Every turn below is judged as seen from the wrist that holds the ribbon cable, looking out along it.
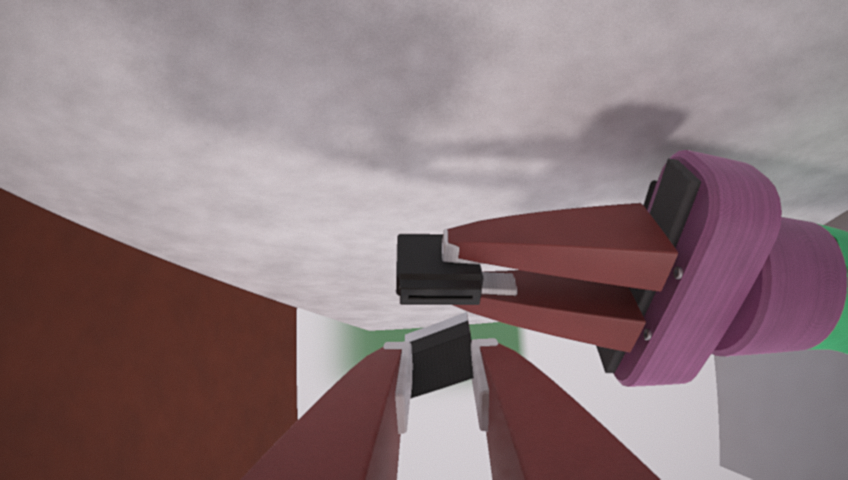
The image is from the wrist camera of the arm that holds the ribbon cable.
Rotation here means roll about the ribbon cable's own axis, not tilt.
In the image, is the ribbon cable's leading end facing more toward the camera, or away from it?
Away
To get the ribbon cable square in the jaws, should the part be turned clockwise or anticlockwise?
Clockwise
